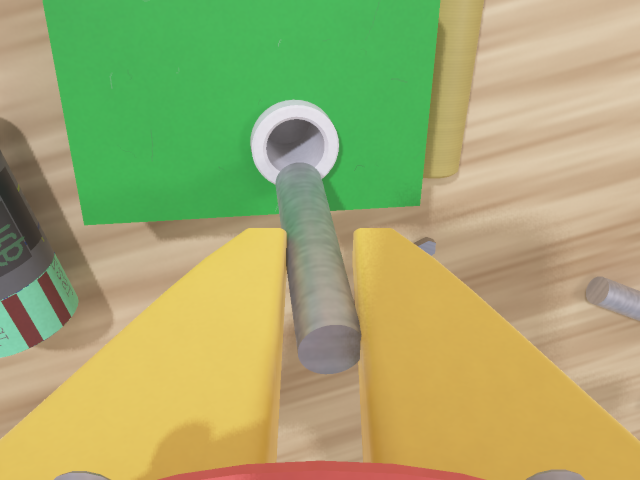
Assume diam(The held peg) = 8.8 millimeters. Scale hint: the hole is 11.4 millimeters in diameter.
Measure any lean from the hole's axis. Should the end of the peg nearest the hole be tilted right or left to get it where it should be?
left
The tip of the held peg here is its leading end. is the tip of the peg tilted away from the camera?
no
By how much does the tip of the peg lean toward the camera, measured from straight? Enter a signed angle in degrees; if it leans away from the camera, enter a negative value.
5°
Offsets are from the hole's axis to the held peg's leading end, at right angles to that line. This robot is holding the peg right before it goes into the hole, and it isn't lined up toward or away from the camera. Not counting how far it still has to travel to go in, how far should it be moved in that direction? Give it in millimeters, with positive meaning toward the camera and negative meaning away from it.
+4.7 mm
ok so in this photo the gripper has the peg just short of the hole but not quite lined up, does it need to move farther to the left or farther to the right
farther to the right
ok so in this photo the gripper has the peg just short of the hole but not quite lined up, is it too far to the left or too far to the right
too far to the left
